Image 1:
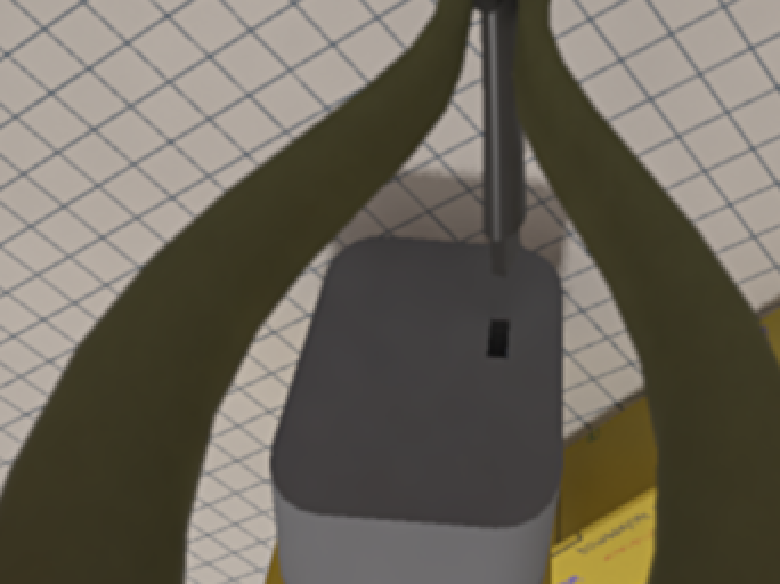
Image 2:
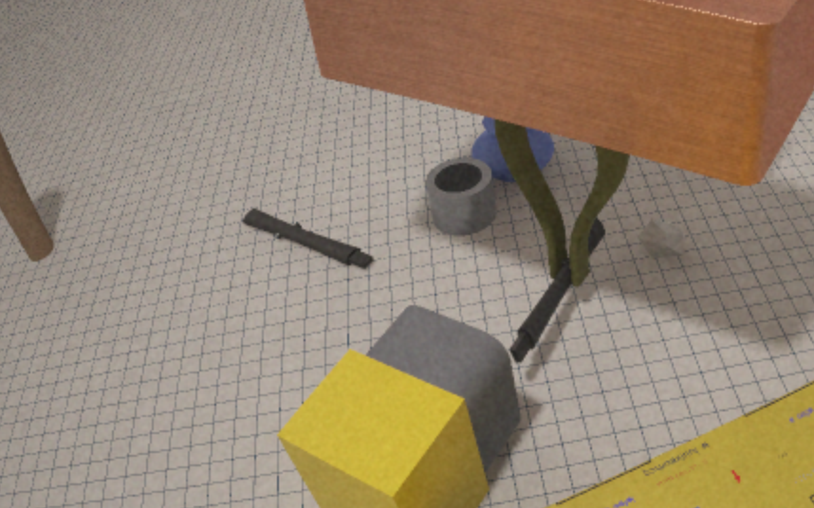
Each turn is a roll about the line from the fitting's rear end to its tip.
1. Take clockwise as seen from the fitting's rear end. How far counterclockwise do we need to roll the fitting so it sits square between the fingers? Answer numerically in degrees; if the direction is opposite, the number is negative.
18
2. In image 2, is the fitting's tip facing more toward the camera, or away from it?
toward
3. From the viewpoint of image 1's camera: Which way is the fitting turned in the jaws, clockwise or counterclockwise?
clockwise
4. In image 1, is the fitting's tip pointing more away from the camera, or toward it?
away
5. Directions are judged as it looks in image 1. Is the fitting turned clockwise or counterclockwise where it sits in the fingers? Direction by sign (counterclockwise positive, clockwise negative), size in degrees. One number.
-18
